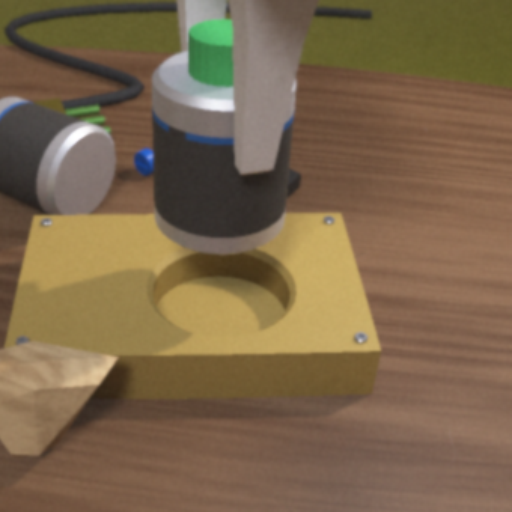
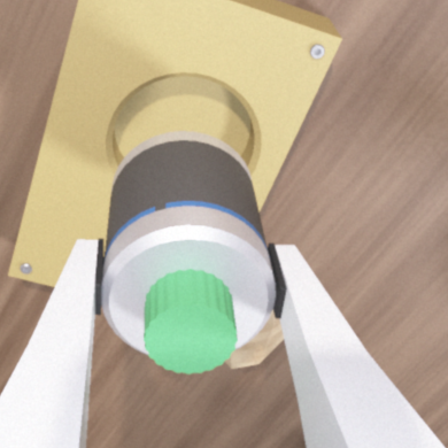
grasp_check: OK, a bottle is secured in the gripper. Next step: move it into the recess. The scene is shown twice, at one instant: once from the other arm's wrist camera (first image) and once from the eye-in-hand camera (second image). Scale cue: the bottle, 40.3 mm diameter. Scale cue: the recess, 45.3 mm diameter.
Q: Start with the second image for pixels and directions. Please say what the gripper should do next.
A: It's lined up and straight, so slide it straight in.
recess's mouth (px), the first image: (221, 286)
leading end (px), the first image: (219, 219)
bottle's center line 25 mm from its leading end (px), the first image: (221, 149)
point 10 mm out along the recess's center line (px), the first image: (222, 262)
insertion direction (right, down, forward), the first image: [-0.02, 0.80, 0.60]
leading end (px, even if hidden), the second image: (182, 191)
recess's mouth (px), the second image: (183, 147)
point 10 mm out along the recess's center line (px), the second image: (184, 162)
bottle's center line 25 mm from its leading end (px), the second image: (184, 241)
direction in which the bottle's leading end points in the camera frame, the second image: [-0.02, -0.57, 0.82]
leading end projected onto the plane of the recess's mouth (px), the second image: (179, 150)
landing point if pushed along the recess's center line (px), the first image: (217, 285)
